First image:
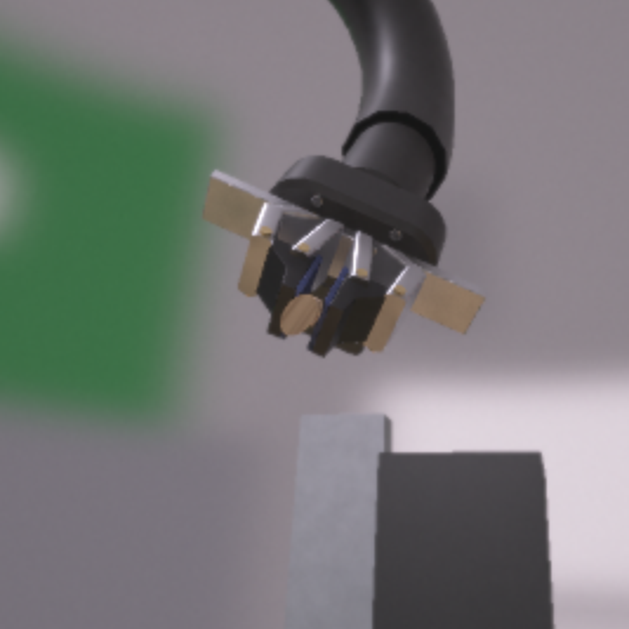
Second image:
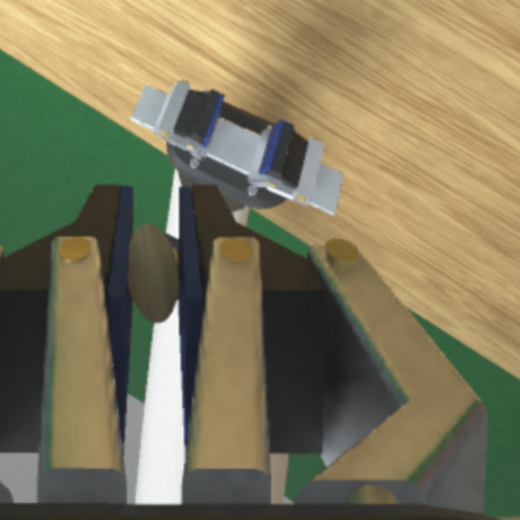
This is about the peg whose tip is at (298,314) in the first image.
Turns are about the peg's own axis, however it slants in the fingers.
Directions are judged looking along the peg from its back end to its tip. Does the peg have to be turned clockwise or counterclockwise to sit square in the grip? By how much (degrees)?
Clockwise, 12°

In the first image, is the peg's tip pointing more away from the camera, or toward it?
Toward

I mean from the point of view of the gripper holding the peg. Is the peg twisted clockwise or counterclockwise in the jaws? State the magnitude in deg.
Counterclockwise, 12°

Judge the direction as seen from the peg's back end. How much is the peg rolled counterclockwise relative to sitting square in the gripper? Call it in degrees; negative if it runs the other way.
12
